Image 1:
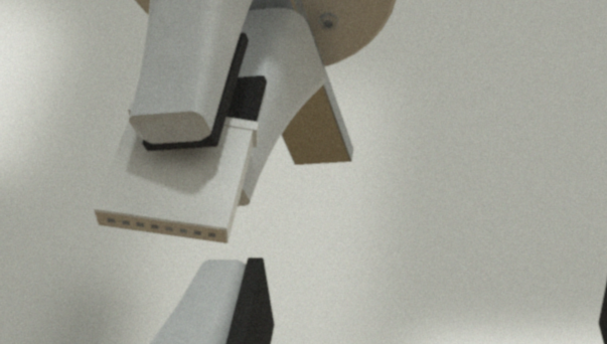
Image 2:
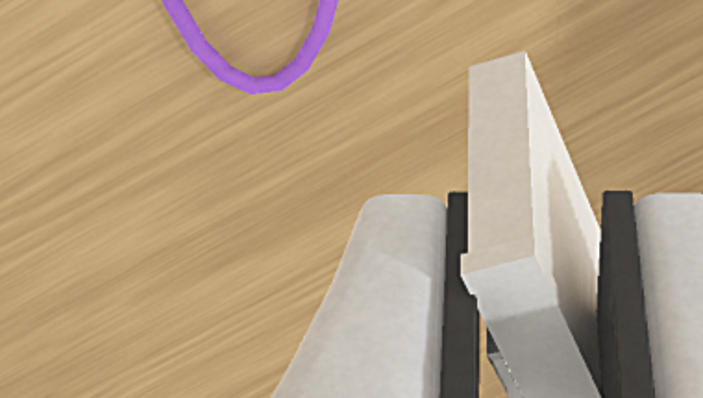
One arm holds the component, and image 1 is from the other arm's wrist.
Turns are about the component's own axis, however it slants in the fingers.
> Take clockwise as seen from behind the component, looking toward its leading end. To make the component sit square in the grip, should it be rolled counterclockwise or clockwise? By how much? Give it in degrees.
clockwise, 19 degrees
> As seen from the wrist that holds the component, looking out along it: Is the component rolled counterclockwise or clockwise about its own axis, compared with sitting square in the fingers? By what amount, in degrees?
counterclockwise, 19 degrees
